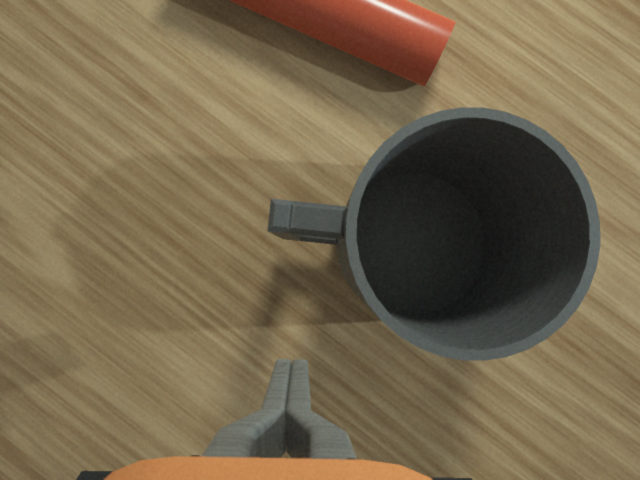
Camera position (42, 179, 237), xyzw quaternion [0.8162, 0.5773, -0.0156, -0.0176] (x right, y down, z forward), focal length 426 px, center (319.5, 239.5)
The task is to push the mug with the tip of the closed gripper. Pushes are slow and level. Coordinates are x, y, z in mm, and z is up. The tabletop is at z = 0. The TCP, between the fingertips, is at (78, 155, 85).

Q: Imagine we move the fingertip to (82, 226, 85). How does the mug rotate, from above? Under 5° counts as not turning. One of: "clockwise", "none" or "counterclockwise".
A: counterclockwise

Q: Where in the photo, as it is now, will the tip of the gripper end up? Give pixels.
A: (484, 322)

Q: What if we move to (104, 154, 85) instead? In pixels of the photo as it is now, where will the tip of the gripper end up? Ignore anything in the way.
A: (313, 452)

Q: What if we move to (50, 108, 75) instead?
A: (150, 344)
